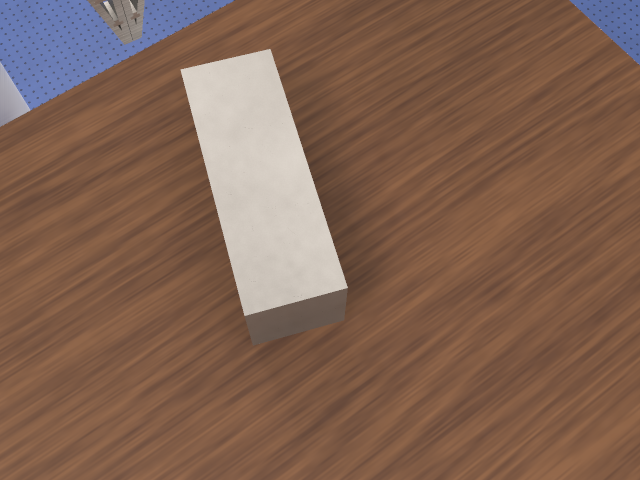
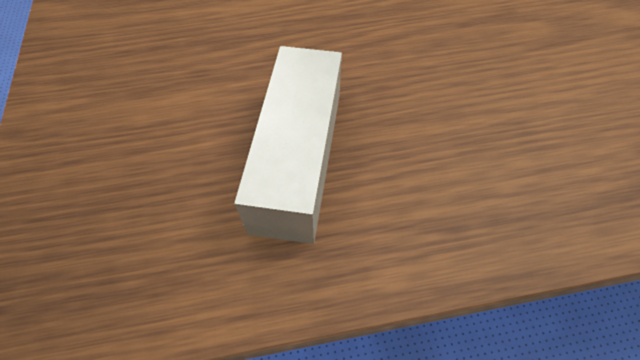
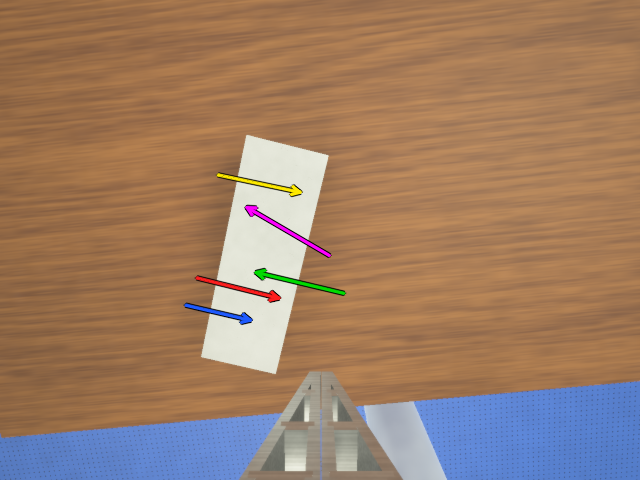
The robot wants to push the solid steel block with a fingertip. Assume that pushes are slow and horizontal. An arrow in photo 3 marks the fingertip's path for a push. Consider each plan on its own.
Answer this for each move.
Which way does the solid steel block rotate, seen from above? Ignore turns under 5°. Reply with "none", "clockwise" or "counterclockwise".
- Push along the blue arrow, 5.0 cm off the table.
counterclockwise
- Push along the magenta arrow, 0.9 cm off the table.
counterclockwise
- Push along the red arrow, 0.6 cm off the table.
counterclockwise
